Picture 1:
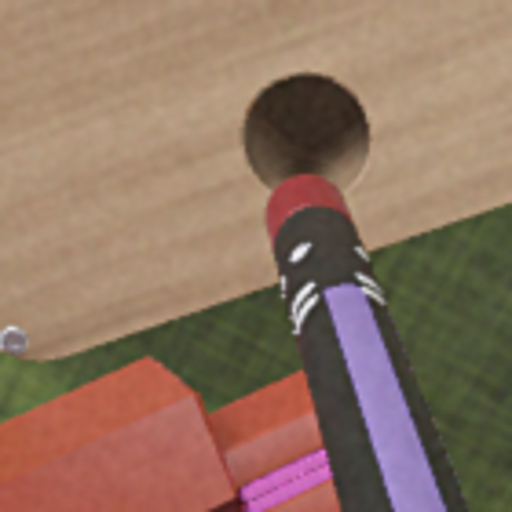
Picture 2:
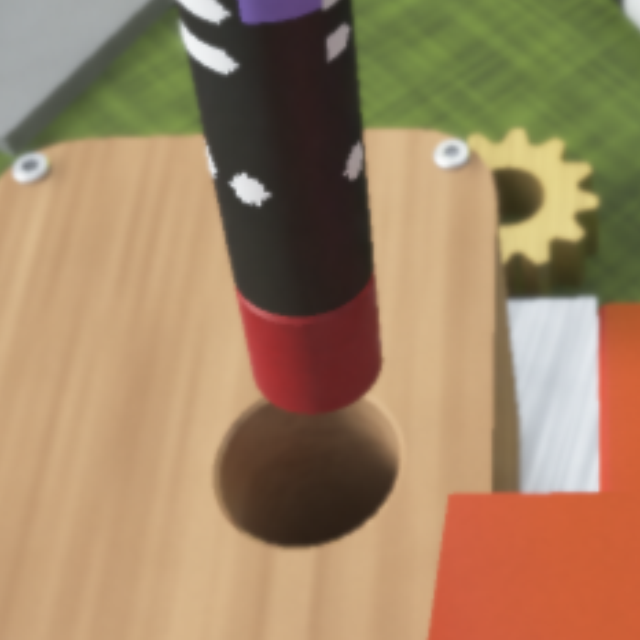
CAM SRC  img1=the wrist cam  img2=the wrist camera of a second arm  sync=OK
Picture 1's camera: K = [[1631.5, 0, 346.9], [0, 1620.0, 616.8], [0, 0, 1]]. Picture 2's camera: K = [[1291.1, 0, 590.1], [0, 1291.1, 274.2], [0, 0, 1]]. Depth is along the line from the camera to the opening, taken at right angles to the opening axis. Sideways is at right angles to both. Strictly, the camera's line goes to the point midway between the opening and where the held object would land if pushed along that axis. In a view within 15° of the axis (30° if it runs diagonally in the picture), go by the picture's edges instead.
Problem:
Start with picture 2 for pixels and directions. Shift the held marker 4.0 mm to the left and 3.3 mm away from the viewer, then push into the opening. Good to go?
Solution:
No. Tilt the held marker's tail end 7 degrees to the left and 4 degrees toward the viewer, pivoting on its leading end. Then make that move, and slide it straight in.
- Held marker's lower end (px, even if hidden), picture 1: (305, 213)
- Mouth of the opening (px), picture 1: (306, 140)
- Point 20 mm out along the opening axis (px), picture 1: (303, 176)
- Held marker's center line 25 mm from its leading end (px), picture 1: (326, 276)
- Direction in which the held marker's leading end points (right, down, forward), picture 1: [-0.13, -0.54, 0.83]
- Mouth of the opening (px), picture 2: (309, 462)
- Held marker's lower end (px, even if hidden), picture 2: (318, 369)
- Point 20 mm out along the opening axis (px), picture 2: (269, 361)
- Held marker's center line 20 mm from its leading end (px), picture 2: (297, 217)
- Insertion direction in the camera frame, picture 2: [0.01, 0.59, 0.80]
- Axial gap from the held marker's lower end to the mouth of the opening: 20.7 mm
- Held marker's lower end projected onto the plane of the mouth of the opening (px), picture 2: (354, 473)
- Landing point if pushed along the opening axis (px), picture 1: (308, 174)
